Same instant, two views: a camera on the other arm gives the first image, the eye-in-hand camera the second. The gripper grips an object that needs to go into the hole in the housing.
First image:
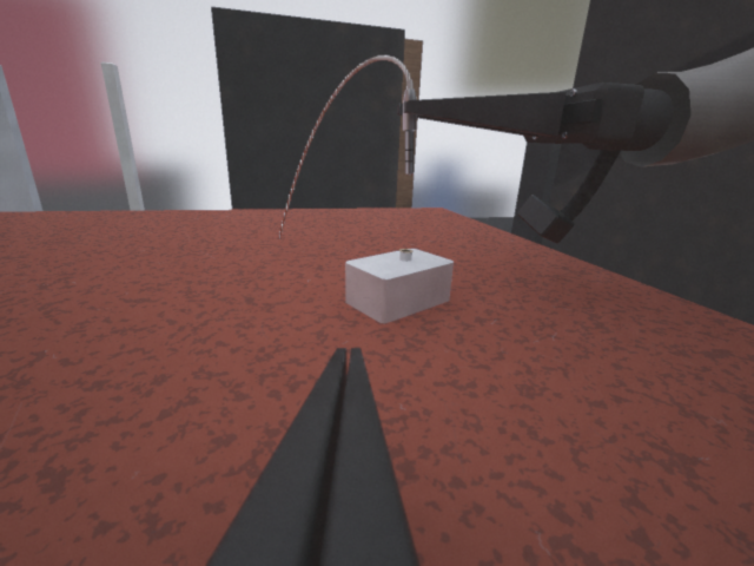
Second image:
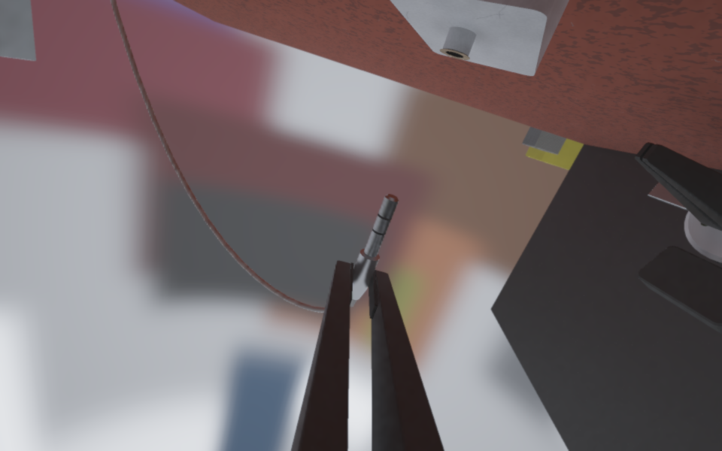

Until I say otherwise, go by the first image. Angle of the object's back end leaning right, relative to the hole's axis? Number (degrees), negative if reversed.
-4
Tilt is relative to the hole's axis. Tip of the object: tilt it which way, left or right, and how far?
4° to the left
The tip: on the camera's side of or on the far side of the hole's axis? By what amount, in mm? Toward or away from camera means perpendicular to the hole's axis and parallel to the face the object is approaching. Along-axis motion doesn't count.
3.8 mm to the far side
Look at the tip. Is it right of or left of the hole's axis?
left
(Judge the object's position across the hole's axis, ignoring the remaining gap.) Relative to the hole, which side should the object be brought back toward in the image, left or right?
Right
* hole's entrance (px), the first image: (406, 250)
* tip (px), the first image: (409, 174)
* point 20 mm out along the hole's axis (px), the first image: (407, 225)
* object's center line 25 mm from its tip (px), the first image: (409, 137)
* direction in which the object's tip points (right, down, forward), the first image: [0.03, 0.94, 0.34]
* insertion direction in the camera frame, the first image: [-0.03, 0.94, 0.35]
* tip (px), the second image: (392, 196)
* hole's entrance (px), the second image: (454, 54)
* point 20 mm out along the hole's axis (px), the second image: (433, 112)
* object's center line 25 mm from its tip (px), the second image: (373, 245)
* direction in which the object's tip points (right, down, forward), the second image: [0.30, -0.85, -0.42]
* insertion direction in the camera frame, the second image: [0.29, -0.89, -0.37]
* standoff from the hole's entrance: 55.9 mm
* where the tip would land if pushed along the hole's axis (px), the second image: (444, 50)
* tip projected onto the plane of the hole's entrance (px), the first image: (404, 249)
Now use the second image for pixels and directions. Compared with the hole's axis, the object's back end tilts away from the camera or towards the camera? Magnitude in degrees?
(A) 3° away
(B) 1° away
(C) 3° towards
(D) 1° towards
A
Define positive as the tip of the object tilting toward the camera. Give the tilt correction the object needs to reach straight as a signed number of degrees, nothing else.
-3
